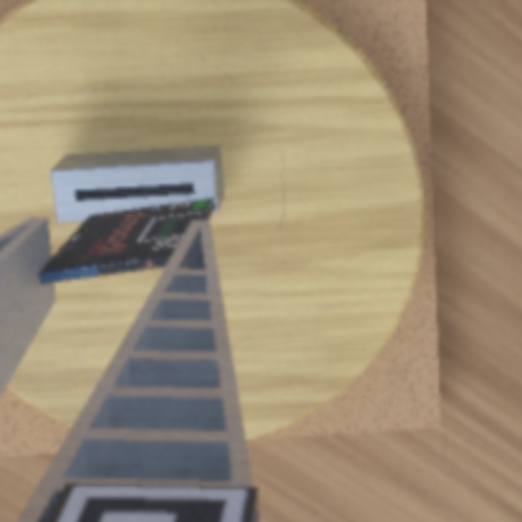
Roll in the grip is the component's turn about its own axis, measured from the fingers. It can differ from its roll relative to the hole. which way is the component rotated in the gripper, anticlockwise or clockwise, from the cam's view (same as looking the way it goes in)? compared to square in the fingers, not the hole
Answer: anticlockwise
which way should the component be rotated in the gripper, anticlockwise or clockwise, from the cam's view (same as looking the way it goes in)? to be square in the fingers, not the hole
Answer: clockwise
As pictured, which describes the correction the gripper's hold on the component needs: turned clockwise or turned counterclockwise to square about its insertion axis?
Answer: It needs to be turned clockwise.
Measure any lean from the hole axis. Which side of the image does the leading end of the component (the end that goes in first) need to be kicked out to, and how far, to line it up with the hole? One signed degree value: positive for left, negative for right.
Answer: 2°
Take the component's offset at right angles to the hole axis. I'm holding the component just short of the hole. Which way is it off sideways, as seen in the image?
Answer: Right.
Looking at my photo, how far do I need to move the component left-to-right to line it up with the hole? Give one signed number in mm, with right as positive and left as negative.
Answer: -6.3 mm
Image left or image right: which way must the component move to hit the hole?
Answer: Image left
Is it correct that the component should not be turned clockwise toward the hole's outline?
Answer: No
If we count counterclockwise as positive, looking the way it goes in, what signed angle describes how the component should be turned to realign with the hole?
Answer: -5°
